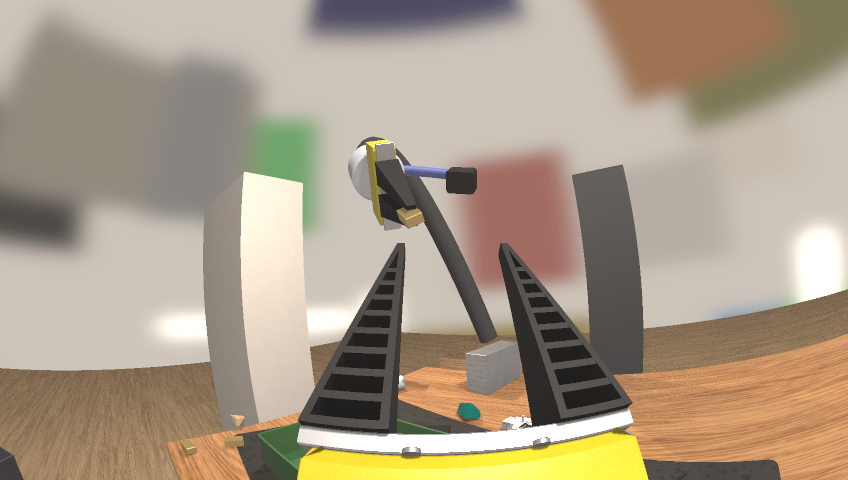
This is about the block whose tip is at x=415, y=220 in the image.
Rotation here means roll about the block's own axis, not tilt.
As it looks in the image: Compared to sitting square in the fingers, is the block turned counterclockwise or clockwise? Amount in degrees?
counterclockwise, 14 degrees
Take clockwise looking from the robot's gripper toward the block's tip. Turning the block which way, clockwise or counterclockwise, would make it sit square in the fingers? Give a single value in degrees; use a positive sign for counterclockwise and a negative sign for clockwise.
14
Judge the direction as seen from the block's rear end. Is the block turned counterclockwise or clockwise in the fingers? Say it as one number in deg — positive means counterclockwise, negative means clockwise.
-14
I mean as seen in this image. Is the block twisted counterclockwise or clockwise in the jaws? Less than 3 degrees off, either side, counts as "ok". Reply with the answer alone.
counterclockwise
